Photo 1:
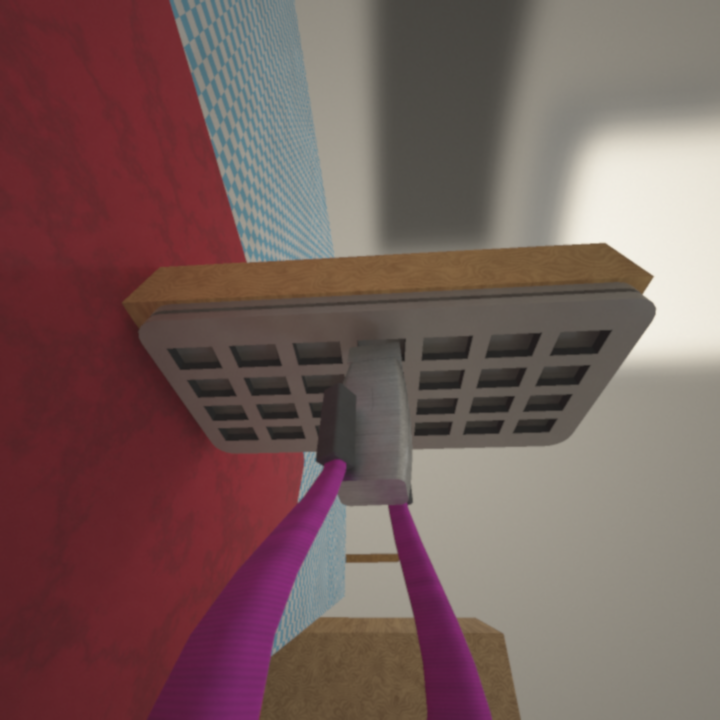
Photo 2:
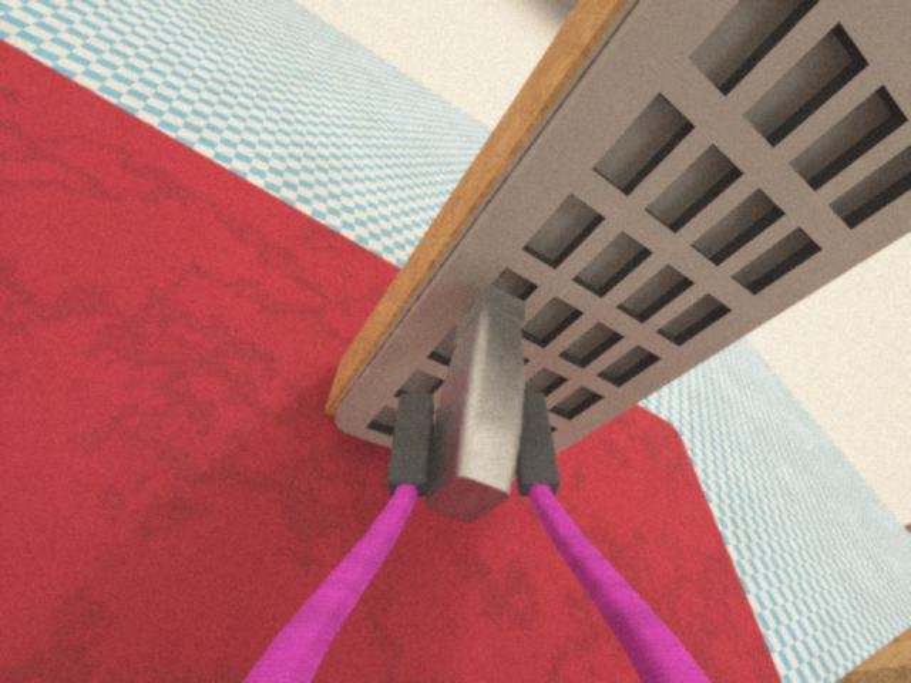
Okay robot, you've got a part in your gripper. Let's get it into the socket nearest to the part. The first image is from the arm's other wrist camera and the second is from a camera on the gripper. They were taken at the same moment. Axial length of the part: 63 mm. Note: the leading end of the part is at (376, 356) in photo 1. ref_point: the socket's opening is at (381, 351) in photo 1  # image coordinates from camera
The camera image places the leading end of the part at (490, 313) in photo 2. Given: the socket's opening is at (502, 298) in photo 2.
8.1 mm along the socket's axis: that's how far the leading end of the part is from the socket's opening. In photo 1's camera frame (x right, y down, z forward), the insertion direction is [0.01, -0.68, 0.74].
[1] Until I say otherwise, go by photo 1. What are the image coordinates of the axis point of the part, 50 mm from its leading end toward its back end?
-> (373, 452)
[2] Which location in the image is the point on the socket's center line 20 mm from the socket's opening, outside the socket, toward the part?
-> (383, 383)
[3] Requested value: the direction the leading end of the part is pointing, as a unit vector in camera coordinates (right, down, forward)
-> [0.06, -0.59, 0.81]
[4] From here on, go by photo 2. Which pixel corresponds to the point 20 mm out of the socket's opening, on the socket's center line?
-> (507, 339)
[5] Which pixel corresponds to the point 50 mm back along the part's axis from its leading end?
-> (472, 446)
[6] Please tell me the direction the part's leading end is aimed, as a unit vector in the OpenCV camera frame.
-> [0.14, -0.65, 0.75]
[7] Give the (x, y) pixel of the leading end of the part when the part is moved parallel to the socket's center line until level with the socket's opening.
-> (489, 298)
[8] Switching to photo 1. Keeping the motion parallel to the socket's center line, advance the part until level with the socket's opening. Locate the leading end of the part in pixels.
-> (376, 344)
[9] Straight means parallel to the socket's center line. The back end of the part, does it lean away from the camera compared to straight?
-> No
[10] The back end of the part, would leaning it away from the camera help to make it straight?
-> Yes
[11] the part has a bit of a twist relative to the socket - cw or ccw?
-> ccw
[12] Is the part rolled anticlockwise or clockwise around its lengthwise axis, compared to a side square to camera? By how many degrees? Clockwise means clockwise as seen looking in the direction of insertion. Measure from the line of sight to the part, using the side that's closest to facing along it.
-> Anticlockwise, 10°
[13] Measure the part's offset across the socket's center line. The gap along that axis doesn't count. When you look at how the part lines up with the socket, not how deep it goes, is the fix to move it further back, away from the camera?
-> Yes
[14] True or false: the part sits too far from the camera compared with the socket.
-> False
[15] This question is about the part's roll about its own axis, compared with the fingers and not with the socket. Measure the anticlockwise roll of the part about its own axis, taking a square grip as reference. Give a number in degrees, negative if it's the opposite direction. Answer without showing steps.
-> -28
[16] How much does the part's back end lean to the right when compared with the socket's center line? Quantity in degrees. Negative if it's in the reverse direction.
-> -3
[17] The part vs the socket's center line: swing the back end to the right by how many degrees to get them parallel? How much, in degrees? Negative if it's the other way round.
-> 3
